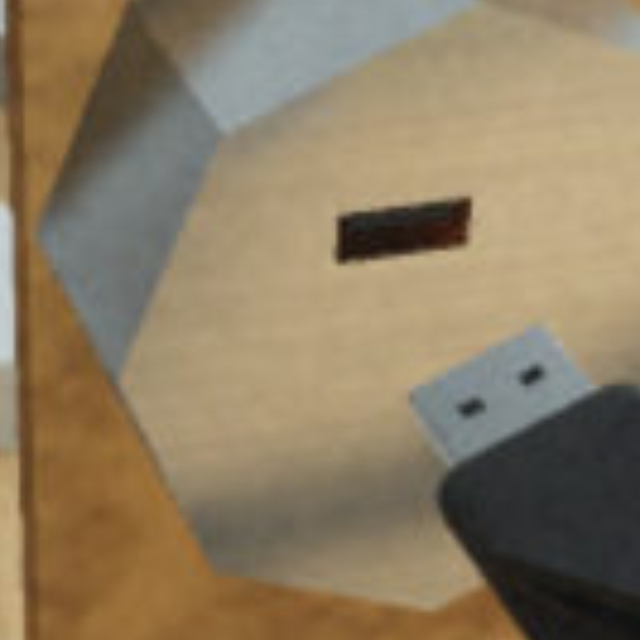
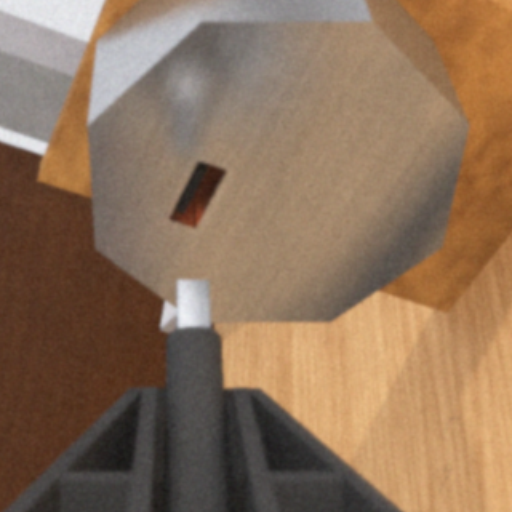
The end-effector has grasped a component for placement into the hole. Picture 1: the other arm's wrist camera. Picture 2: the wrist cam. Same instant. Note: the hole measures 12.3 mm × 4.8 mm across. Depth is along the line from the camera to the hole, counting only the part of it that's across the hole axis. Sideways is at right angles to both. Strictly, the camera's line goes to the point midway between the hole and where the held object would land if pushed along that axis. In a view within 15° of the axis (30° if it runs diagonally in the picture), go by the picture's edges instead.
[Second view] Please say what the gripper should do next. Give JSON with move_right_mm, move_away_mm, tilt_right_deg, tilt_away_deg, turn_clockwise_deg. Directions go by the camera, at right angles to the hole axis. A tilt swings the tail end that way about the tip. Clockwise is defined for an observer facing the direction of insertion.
{"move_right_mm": 1.3, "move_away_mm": -2.6, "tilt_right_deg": 0, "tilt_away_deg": 0, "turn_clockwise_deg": 23}
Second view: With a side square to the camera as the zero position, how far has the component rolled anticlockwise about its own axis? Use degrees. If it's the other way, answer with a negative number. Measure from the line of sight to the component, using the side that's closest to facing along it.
-1
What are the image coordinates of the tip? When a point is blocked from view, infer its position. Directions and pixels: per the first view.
(481, 376)
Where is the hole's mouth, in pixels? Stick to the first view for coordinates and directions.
(403, 230)
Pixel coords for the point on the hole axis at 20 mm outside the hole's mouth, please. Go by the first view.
(494, 346)
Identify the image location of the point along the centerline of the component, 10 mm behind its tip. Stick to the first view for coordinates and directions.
(532, 442)
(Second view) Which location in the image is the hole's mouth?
(197, 195)
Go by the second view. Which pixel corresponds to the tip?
(192, 311)
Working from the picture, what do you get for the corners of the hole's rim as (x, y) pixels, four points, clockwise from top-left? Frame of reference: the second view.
(198, 160), (227, 170), (195, 228), (168, 219)
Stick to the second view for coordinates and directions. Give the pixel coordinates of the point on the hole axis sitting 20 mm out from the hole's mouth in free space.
(200, 278)
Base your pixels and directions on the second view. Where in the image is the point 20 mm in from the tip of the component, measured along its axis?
(194, 418)
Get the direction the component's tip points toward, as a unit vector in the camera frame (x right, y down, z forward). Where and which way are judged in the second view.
[0.00, -0.64, 0.76]
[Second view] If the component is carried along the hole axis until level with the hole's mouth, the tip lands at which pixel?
(189, 208)
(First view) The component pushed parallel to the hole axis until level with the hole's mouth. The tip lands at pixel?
(371, 233)
